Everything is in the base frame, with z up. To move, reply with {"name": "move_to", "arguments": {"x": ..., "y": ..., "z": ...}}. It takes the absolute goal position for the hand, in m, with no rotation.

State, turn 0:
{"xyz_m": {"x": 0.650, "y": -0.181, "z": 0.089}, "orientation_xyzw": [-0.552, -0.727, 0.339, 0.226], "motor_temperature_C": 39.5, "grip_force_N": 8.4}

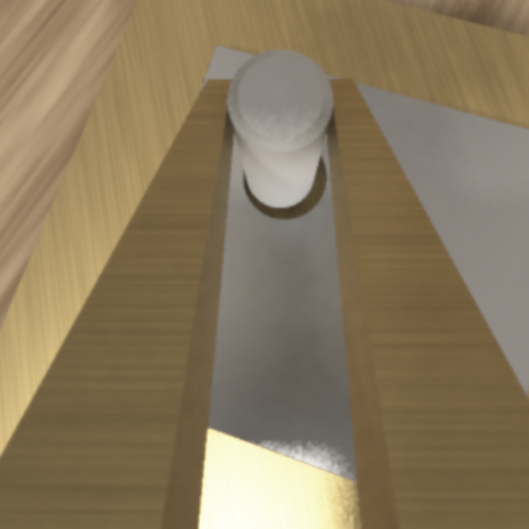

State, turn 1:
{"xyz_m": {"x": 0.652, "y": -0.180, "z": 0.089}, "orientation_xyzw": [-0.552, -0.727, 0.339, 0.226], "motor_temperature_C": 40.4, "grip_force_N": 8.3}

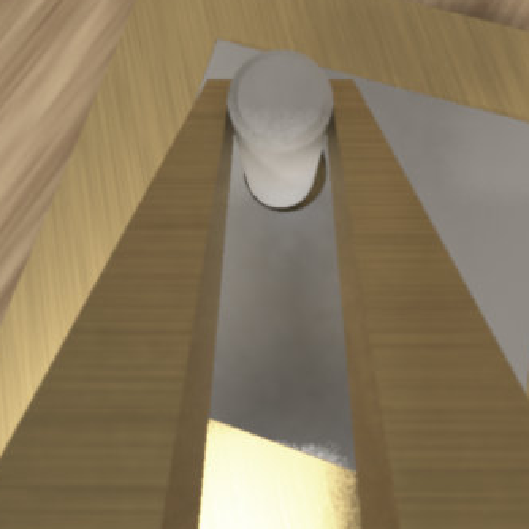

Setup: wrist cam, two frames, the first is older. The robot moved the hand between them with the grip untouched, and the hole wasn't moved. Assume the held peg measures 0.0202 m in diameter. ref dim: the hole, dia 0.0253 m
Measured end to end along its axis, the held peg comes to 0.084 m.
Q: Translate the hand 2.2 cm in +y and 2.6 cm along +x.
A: {"name": "move_to", "arguments": {"x": 0.678, "y": -0.158, "z": 0.089}}
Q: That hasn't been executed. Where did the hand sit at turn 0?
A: {"x": 0.650, "y": -0.181, "z": 0.089}
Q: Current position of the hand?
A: {"x": 0.652, "y": -0.180, "z": 0.089}
